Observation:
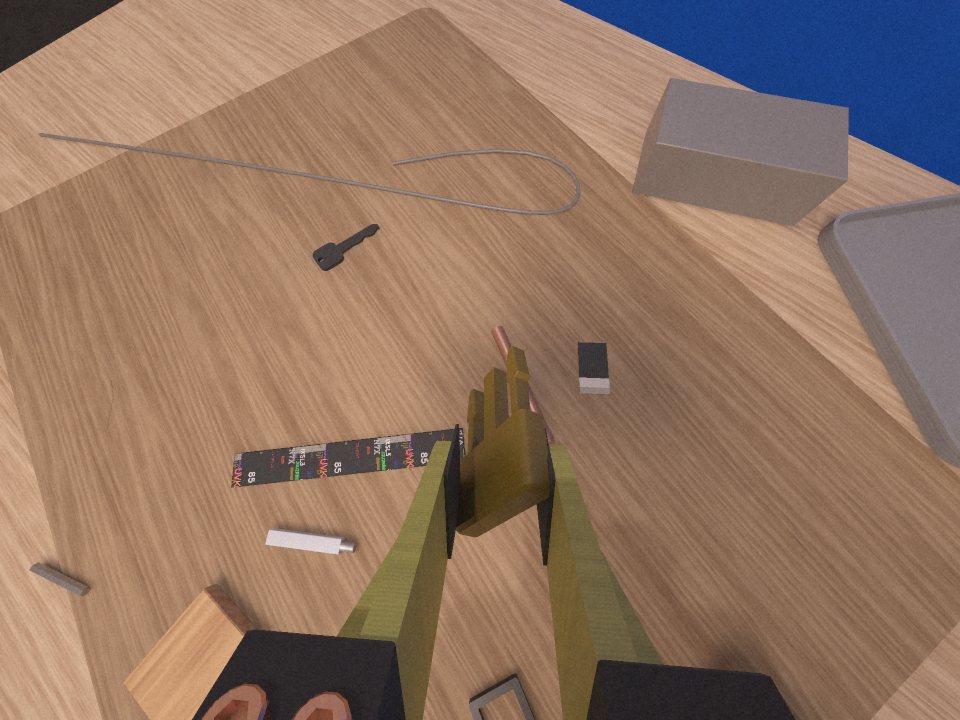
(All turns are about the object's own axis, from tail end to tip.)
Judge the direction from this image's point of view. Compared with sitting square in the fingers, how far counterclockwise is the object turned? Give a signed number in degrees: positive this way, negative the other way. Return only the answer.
-32
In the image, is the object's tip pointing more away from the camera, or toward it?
Away
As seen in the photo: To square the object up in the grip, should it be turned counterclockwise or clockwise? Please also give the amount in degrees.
Counterclockwise, 32 degrees
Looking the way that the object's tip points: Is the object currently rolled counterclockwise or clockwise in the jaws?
Clockwise
